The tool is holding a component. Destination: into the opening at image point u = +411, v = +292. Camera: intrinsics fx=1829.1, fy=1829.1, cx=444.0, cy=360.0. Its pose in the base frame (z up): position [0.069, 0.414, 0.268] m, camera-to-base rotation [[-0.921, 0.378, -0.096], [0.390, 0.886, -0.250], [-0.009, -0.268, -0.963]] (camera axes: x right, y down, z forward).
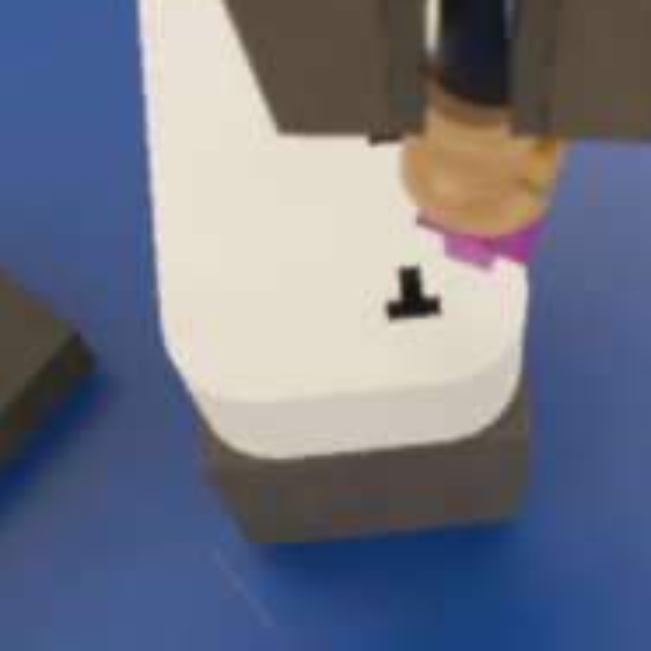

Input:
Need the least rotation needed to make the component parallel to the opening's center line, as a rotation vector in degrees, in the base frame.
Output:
[-2, 0, 0]

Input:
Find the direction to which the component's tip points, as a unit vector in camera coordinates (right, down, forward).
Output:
[0.02, 0.30, 0.95]

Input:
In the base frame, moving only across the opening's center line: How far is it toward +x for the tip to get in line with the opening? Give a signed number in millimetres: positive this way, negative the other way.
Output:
7.2

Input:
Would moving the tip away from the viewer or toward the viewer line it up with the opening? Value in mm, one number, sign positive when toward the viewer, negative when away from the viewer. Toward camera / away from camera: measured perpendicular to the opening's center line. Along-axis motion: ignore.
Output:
1.9

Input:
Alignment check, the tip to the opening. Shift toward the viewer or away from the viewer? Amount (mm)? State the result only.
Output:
1.9 mm toward

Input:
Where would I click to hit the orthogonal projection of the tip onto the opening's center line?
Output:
(409, 263)

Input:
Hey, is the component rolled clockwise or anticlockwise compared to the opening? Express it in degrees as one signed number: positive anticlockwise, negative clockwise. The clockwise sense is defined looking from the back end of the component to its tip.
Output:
-29

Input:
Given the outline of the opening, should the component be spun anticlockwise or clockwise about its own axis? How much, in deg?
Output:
29 deg anticlockwise

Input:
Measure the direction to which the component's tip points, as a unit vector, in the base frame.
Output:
[0.00, 0.04, -1.00]

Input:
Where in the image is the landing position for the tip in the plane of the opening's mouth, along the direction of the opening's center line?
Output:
(476, 273)

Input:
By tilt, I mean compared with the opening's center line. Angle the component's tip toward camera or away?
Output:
away

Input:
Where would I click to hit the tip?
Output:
(477, 243)

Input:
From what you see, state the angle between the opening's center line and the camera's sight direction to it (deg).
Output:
18

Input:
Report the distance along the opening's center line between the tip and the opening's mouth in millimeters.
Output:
9.6 mm

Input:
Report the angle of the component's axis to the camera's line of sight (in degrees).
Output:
21
